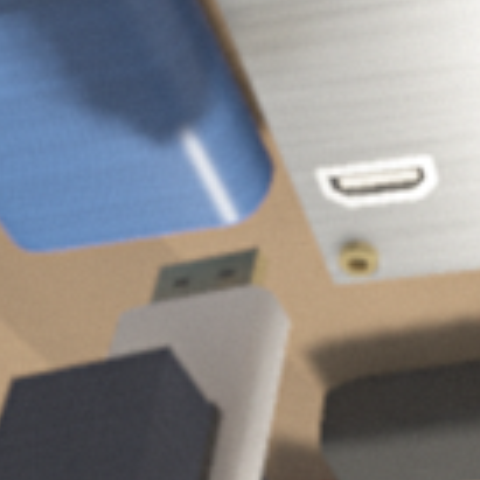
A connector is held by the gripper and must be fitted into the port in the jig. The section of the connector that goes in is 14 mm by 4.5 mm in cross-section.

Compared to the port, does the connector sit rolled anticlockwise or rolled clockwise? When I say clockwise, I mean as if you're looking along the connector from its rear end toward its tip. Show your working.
Across its tip, its midline runs from [169, 277] to [267, 257]
Matched to the port, that would run from [166, 273] to [269, 261]
So it's rolled about 6° anticlockwise
Answer: Anticlockwise
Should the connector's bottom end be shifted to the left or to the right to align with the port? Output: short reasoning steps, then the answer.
Tip at [217, 267], port at [378, 182]
Gap along the axis ≈ 21.7 mm
Pushed straight in, it lands at [242, 156]
Its miss has a component of 138.5 px to the left
Scale that way ≈ 7.26 px/mm
Offset = 138.5 / 7.26 = 19.1 mm
Answer: Right
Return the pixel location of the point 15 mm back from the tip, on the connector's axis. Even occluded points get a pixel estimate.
[196, 353]
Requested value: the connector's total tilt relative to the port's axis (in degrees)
2°
